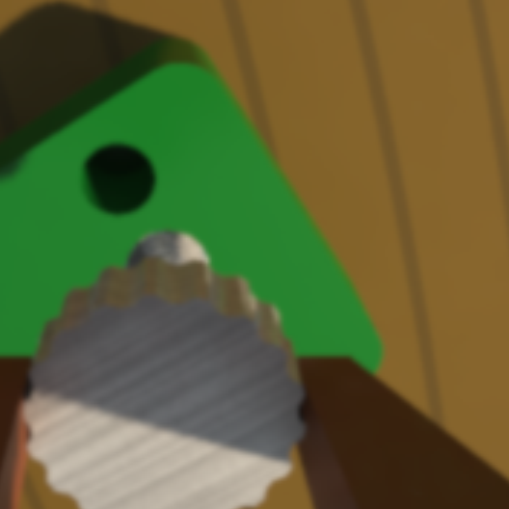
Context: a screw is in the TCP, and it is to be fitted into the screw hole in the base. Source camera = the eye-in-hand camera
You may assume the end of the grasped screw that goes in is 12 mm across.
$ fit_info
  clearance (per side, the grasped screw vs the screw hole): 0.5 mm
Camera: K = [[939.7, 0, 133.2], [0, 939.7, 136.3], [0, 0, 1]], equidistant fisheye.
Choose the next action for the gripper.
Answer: Swing the screw's tail end 2° to the right, pivoting on its tip. Move the screw 7.3 mm to the left and 3.0 mm nearer to the camera. Then push it straight in.
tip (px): (167,267)
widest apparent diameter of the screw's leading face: 82 px
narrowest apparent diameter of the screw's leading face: 75 px
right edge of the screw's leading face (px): (208,267)
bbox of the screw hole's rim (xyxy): [80, 143, 155, 214]
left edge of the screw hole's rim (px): (80,180)
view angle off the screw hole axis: 19°
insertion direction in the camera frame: [0.00, -0.28, 0.96]
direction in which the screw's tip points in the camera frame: [0.04, -0.25, 0.97]
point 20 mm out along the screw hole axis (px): (115,222)
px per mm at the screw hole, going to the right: 5.9
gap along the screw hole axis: 30.2 mm
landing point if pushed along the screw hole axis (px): (161,195)
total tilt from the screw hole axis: 3°
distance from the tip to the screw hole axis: 7.9 mm
